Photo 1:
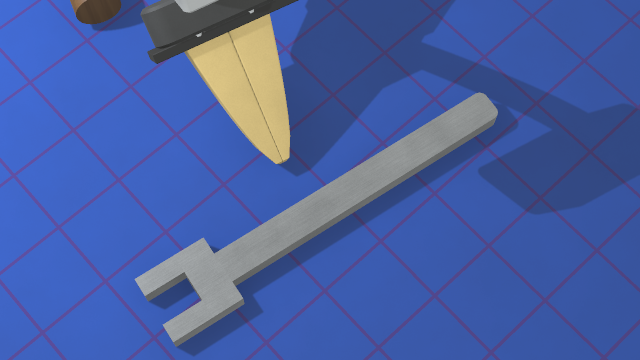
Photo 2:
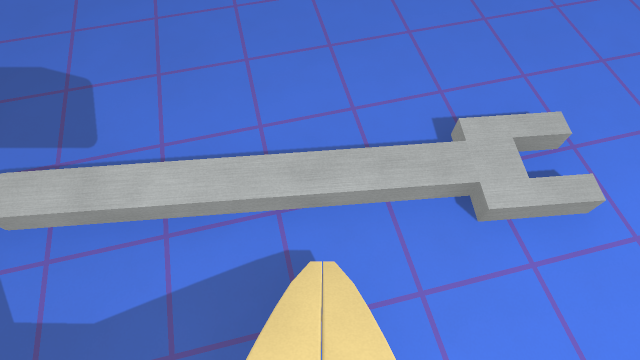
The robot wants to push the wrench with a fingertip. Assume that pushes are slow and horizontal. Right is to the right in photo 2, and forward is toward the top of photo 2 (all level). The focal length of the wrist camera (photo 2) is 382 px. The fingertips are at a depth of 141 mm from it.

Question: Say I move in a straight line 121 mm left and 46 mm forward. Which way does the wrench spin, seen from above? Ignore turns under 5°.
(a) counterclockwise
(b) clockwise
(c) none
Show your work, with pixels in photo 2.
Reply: The push goes from [322, 274] to [39, 168].
In photo 2, it goes mostly left.
The center of mass is at [319, 178].
The push's line passes below the center of mass.
Pushing left, below the center of mass, turns it clockwise.
Answer: b

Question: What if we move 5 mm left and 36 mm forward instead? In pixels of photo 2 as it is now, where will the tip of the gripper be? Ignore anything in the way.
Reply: [309, 189]

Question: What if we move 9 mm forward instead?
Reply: [322, 249]

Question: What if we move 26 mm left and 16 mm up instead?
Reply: [244, 260]

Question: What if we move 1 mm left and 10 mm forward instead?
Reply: [320, 247]
